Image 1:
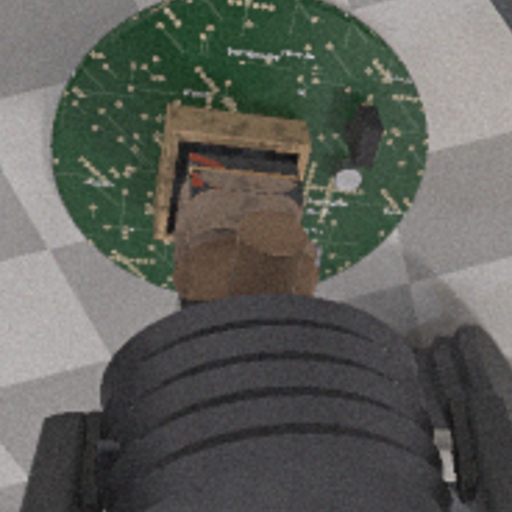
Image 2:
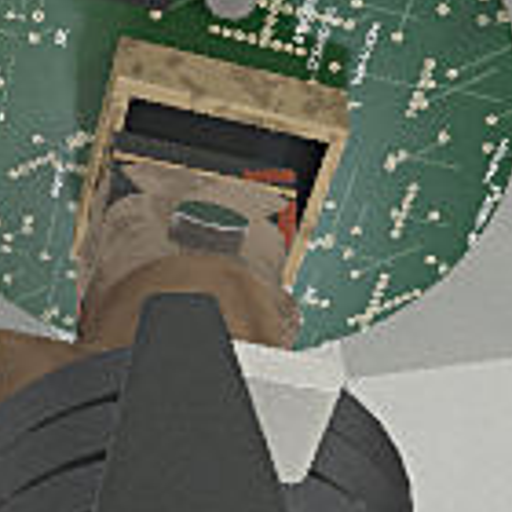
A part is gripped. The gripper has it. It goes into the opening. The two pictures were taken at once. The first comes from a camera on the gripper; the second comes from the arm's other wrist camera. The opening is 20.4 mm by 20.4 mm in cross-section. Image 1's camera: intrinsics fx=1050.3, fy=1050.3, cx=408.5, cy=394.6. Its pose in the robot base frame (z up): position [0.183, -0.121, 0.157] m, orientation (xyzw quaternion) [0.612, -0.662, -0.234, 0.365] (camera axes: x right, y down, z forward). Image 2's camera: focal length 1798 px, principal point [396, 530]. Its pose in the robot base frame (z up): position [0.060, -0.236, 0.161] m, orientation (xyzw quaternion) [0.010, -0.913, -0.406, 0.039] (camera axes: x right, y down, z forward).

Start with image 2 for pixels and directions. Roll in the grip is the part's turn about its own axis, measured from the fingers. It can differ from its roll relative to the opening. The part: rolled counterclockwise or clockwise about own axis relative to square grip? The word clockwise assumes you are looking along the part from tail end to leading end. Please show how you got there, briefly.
Across its leading end, its midline runs from [102, 199] to [266, 234]
Square in the fingers, that would run from [100, 213] to [269, 220]
So it's rolled about 12° clockwise
So: clockwise

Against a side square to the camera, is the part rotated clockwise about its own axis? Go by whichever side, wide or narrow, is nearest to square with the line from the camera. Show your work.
Across its leading end, its midline runs from [102, 199] to [266, 234]
Square to the camera, that would run from [100, 212] to [269, 220]
So it's rolled about 12° clockwise
So: yes

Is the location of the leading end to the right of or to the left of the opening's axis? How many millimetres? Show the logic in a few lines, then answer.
Leading end at [185, 216], opening at [206, 199]
Gap along the axis ≈ 3.6 mm
Pushed straight in, it lands at [186, 194]
Its miss has a component of 20.8 px left
Scale that way ≈ 9.76 px/mm
Offset = 20.8 / 9.76 = 2.1 mm
So: left, 2.1 mm
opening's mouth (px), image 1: [231, 195]
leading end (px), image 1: [235, 198]
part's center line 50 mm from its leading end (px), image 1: [269, 425]
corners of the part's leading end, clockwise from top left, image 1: [191, 152], [293, 163], [275, 240], [178, 232]
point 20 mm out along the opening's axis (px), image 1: [242, 273]
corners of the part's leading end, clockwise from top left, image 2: [119, 130], [288, 168], [246, 295], [86, 263]
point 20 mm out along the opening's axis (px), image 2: [205, 328]
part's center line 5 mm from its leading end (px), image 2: [184, 248]
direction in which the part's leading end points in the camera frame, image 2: [-0.06, -0.74, 0.67]
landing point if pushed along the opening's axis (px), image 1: [233, 185]
